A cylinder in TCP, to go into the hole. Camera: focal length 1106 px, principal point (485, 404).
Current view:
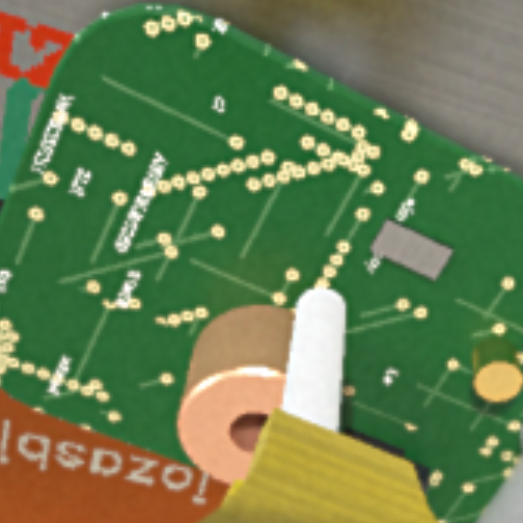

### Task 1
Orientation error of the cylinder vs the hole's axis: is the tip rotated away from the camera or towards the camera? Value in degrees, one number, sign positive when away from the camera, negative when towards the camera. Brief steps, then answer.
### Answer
Tip at (321, 310)
10 mm back along its center line: (316, 362)
If it were straight, that would be at (317, 369)
The difference has a component of 6.8 px towards the camera
At about 9.05 px/mm, that's 6.8 / 9.05 = 0.8 mm
Its tail end leans asin(0.8 / 10) = 5° that way, so its tip points away from the camera
Answer: +5
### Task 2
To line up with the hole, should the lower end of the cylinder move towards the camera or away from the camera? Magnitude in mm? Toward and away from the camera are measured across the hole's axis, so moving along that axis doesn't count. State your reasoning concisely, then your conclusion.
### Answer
Tip at (321, 310), hole at (256, 433)
Gap along the axis ≈ 6.1 mm
Pushed straight in, it lands at (323, 278)
Its miss has a component of 160.8 px towards the camera
Scale that way ≈ 7.64 px/mm
Offset = 160.8 / 7.64 = 21.0 mm
Answer: away, 21.0 mm
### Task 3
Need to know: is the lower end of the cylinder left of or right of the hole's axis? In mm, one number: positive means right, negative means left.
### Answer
+5.4
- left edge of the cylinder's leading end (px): (297, 307)
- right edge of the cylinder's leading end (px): (346, 313)
